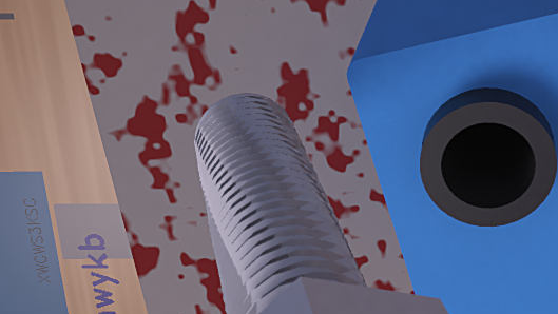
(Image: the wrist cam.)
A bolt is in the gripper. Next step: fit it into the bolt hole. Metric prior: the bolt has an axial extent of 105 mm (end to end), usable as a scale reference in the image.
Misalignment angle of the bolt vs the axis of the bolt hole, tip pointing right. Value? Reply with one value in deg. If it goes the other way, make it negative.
-19

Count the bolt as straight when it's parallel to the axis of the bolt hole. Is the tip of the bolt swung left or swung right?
It's swung left.

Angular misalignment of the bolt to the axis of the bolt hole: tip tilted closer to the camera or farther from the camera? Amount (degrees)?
farther, 7°

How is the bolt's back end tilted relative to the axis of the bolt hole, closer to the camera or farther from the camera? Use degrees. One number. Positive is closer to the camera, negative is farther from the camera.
7

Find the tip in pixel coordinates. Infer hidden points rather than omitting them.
(244, 136)

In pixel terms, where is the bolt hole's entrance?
(488, 166)

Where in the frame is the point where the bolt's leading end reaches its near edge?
(252, 94)

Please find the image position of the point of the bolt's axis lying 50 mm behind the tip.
(282, 254)

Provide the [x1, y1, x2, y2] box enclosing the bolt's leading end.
[197, 94, 288, 176]

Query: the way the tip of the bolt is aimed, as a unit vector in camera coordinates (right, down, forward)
[-0.37, -0.31, 0.88]

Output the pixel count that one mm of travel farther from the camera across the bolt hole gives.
4.2

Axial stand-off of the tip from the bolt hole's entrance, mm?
8.4 mm

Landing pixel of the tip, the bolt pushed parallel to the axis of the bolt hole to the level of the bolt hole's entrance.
(253, 120)
